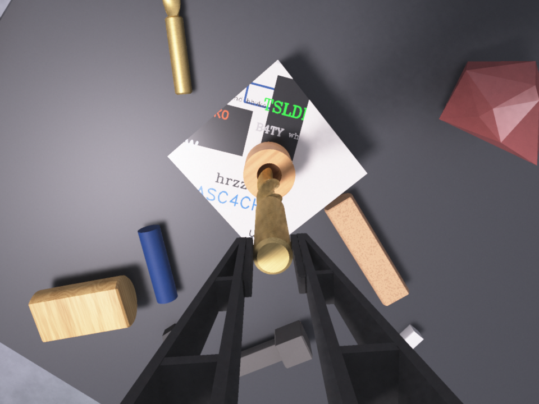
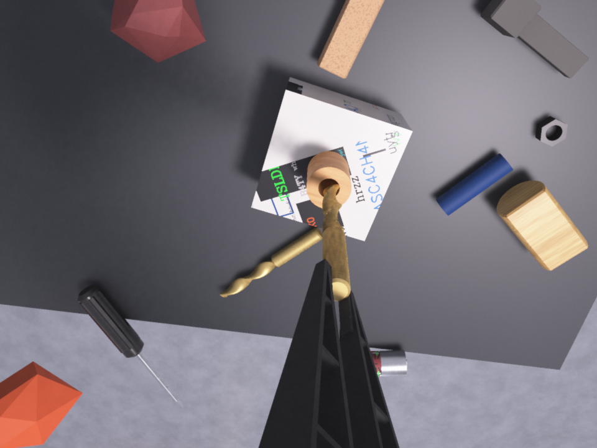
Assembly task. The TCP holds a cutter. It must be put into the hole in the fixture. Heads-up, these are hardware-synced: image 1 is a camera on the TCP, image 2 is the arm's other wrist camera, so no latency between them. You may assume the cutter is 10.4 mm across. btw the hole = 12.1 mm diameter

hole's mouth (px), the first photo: (269, 175)
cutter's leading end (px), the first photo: (268, 178)
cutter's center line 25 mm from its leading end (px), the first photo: (268, 190)
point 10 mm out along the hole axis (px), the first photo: (269, 179)
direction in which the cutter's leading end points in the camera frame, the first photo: [-0.02, -0.27, 0.96]
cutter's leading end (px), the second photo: (331, 189)
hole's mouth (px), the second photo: (328, 188)
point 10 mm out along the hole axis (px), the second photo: (329, 195)
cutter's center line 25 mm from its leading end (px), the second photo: (332, 208)
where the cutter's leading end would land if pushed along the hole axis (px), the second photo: (331, 188)
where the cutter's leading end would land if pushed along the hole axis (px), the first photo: (268, 177)
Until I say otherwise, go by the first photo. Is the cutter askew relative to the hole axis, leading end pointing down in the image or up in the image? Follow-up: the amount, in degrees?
0°
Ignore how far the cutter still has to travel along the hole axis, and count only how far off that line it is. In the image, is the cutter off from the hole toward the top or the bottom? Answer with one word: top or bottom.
bottom
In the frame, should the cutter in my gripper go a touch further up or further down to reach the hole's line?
up
